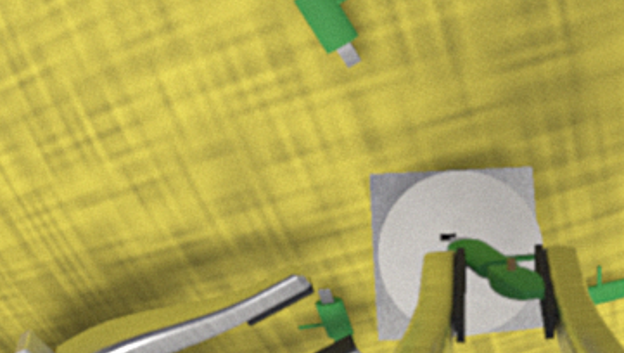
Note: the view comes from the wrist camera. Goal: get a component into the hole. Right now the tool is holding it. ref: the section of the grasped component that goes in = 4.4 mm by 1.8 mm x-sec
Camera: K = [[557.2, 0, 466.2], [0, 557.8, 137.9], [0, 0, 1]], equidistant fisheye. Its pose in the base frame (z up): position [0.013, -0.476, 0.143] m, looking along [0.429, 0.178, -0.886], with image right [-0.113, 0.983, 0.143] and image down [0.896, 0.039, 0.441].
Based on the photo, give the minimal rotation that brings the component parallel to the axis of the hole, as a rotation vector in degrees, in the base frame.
[12, -16, 8]

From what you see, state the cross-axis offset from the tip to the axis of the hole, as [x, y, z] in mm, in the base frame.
[-0.9, -0.1, -0.7]

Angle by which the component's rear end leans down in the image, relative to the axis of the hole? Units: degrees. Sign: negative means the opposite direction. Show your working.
Tip at (457, 240)
30 mm back along its center line: (507, 276)
If it were straight, that would be at (474, 237)
The difference has a component of 39.2 px down in the image
At about 4.74 px/mm, that's 39.2 / 4.74 = 8.3 mm
Its rear end leans asin(8.3 / 30) = 16° that way, so its tip points up in the image
=> +16

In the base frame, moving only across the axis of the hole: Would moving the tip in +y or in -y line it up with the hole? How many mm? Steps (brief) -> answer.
Move right ≈ -0.1 mm, along [-0.03, 1.00, 0.04]
Move down in the image ≈ -1.2 mm, along [0.80, 0.00, 0.61]
y: -0.1 × 1.0 + -1.2 × 0.0 = -0.1 mm
=> -y, 0.1 mm

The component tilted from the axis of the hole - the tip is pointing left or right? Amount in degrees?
Left, 14 degrees

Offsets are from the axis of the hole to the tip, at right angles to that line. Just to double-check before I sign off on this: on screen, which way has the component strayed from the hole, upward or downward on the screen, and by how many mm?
Downward, 1.2 mm

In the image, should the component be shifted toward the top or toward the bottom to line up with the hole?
Toward the top

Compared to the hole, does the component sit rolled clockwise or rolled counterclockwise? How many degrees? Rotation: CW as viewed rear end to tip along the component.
Can't tell exactly from this view: somewhere between 8 degrees clockwise and 21 degrees counterclockwise. A closer look or another angle would help.

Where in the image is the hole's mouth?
(447, 237)

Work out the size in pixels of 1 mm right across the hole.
3.3

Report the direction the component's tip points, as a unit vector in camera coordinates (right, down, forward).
[-0.37, -0.10, 0.92]

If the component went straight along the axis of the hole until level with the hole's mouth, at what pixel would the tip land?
(448, 241)

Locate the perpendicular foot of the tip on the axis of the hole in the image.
(457, 235)
